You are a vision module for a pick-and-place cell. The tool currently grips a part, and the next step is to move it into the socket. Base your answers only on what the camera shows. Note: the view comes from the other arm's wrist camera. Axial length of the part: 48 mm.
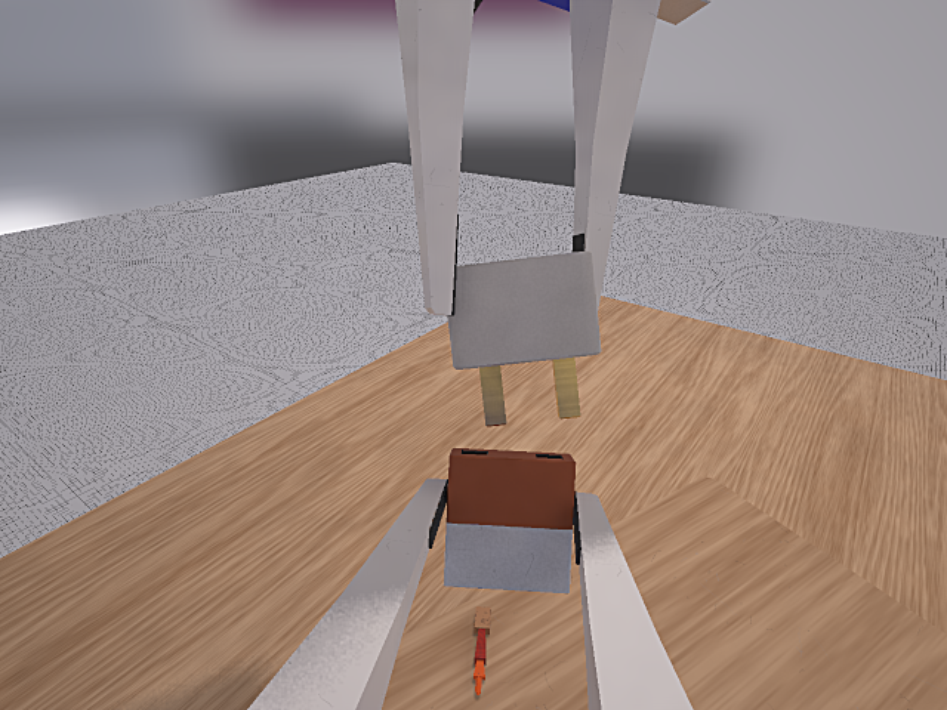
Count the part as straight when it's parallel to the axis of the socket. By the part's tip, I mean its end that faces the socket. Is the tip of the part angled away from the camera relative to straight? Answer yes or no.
yes

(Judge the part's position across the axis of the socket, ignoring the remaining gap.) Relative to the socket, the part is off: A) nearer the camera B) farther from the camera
B

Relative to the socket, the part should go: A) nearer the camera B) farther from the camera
A

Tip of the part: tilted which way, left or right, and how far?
9° to the right

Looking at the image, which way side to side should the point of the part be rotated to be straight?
Left

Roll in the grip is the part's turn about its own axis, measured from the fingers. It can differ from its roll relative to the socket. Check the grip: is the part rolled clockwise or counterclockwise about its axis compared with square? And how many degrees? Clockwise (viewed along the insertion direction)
clockwise, 27 degrees

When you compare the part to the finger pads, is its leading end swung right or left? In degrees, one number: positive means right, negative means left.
9

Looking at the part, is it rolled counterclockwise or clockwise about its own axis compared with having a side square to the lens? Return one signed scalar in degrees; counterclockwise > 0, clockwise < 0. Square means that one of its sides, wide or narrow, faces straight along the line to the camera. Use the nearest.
3

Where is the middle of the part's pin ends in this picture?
(532, 421)

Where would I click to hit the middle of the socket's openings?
(511, 454)

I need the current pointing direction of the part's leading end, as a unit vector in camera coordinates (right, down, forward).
[0.11, 0.99, 0.07]

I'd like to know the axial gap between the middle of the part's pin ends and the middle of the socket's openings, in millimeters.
10 mm

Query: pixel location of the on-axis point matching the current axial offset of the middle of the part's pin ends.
(513, 421)

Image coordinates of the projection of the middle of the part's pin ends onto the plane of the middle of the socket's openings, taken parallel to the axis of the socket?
(531, 453)

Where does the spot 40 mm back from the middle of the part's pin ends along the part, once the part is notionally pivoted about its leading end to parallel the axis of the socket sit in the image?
(539, 287)
